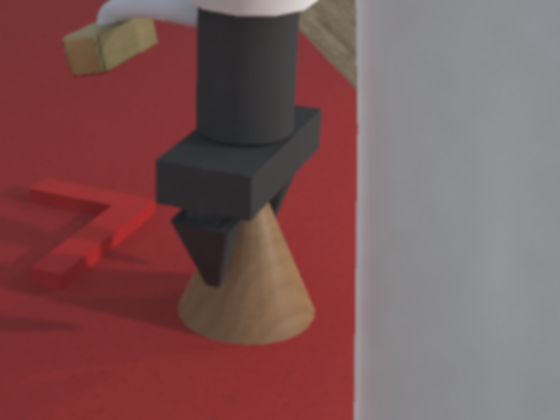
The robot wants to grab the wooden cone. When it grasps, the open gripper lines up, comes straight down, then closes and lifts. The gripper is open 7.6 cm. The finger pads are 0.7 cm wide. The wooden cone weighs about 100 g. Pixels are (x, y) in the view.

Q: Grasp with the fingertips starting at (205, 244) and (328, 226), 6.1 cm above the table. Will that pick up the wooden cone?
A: No.
